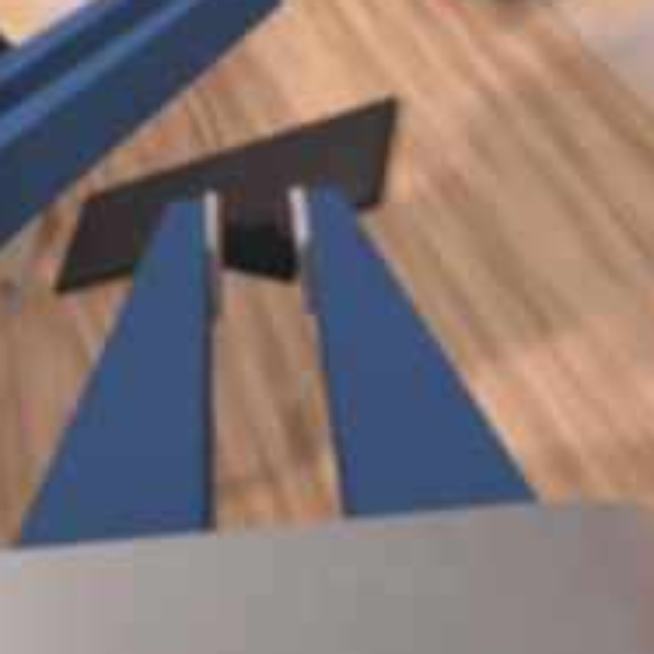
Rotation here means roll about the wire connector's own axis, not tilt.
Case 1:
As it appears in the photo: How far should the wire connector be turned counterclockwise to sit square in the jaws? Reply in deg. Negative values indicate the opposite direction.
17.6
